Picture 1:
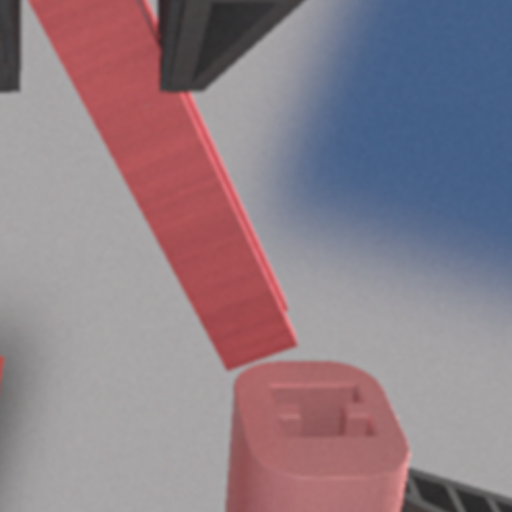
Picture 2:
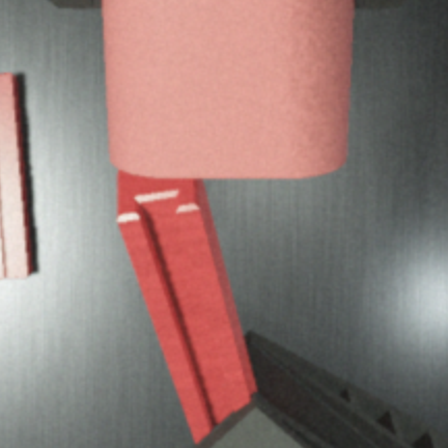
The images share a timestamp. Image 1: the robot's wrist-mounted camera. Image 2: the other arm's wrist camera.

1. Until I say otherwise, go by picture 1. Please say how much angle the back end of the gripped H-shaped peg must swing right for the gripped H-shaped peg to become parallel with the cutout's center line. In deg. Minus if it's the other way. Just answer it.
22

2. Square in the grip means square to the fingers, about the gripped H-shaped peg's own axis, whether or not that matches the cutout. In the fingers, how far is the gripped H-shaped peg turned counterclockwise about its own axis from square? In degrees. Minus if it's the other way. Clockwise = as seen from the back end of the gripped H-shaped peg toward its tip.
2

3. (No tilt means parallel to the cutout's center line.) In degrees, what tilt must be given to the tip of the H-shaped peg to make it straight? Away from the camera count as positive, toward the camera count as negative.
-16°

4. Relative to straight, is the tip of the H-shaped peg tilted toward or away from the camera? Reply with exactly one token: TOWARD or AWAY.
AWAY

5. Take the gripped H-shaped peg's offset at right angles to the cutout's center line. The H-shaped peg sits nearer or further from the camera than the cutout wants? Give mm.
Further, 6.1 mm.

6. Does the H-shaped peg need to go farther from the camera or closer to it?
Closer to the camera, by 6.1 mm.
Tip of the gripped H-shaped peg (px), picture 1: [257, 336]
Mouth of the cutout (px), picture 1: [322, 408]
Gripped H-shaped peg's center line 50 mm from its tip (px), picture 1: [118, 56]
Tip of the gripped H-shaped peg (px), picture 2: [156, 183]
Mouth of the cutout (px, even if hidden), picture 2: [218, 151]
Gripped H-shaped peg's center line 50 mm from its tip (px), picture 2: [219, 389]
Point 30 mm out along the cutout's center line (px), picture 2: [218, 364]
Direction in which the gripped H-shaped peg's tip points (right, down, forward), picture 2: [-0.16, -0.66, -0.74]
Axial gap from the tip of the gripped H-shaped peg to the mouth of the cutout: 7.3 mm
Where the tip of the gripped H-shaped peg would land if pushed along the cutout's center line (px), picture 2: [155, 130]
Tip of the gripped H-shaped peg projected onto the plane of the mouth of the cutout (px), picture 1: [254, 377]

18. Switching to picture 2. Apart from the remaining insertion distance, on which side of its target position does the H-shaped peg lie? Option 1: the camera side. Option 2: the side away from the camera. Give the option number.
2

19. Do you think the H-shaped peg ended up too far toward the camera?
No
